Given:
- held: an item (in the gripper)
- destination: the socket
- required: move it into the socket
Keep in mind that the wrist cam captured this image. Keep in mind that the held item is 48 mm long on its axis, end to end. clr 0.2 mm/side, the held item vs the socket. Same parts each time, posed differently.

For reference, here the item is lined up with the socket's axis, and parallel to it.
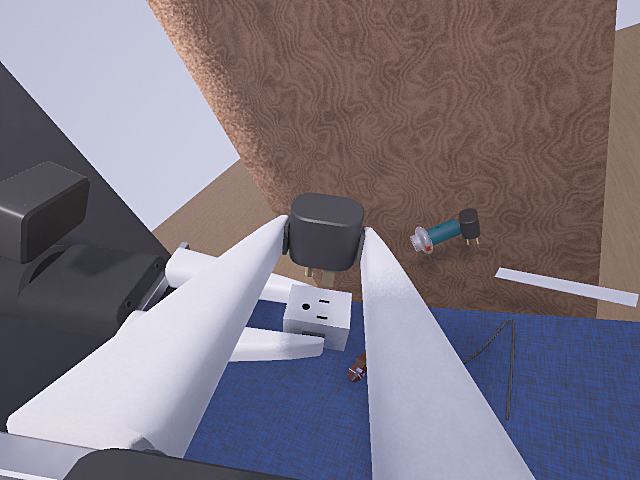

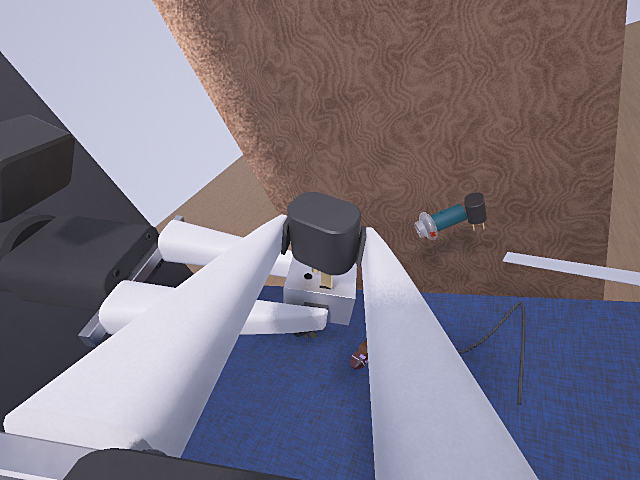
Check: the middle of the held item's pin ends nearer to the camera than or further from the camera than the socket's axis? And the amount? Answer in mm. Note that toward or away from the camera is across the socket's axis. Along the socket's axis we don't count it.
Nearer, 1 mm
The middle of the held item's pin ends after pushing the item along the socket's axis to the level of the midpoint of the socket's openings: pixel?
(323, 279)

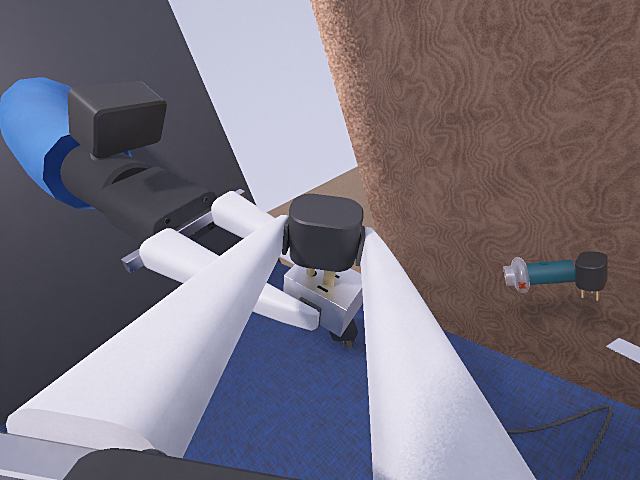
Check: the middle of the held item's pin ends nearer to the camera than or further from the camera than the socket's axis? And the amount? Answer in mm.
Further, 2 mm
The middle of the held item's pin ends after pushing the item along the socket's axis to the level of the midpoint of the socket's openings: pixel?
(320, 275)

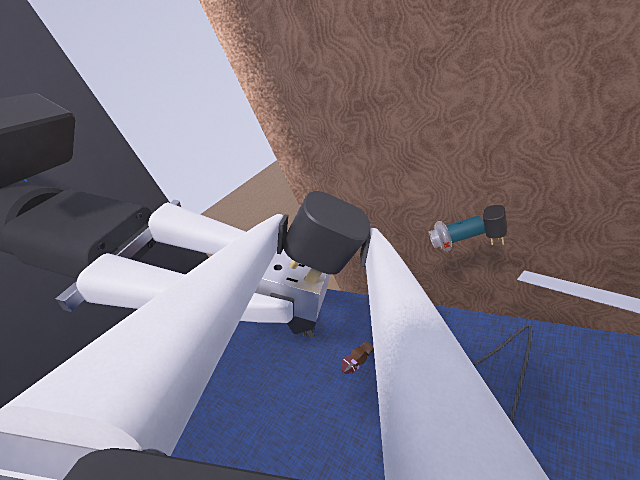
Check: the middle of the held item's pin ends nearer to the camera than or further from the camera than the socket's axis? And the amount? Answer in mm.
Nearer, 2 mm
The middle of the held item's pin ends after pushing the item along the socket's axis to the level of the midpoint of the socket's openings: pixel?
(302, 273)

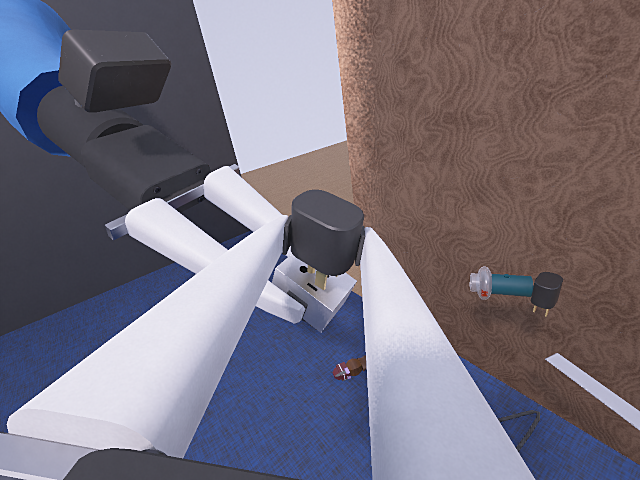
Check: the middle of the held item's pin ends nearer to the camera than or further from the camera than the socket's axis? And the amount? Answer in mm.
Nearer, 1 mm
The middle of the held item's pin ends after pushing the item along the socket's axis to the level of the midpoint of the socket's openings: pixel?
(317, 279)
